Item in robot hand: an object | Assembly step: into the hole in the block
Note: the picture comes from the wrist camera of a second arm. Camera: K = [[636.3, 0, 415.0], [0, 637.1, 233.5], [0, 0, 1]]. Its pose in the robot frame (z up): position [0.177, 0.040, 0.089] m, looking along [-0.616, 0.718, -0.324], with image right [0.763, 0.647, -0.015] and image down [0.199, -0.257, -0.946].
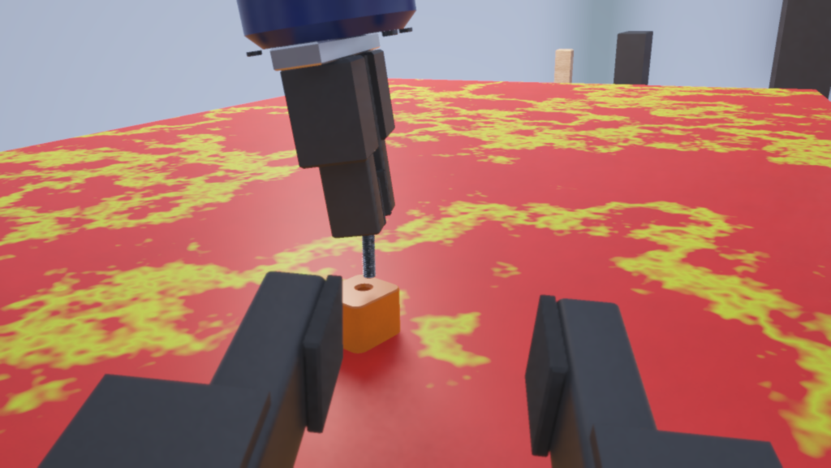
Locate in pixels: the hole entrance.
(363, 287)
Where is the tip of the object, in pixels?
(369, 276)
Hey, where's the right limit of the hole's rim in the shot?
(370, 286)
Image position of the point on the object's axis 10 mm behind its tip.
(368, 251)
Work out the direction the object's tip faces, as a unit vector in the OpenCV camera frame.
[0.01, 0.95, 0.31]
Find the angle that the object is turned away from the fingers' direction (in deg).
8
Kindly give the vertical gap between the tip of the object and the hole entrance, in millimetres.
5.6
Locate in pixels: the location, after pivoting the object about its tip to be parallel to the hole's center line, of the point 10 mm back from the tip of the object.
(368, 251)
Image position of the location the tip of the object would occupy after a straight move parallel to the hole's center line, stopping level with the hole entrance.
(370, 290)
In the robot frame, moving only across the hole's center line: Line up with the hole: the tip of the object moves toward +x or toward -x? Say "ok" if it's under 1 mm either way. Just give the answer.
-x
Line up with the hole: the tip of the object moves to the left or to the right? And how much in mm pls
2.3 mm left
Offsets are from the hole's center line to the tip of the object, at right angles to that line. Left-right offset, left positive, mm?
-2.3 mm
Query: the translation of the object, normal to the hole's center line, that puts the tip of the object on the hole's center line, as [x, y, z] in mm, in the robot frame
[-3.8, 0.5, 0.0]
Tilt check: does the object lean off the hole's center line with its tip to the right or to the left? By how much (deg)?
1 degree left
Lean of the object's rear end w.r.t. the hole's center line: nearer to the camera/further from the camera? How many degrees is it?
1 degree further
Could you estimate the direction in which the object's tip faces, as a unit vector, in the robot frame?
[0.00, -0.02, -1.00]
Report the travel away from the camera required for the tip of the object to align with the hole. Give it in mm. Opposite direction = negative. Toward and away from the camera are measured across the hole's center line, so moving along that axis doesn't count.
3.0
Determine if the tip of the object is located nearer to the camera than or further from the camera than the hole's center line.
Nearer
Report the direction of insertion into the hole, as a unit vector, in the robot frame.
[0.00, 0.00, -1.00]
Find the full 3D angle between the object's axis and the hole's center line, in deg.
1
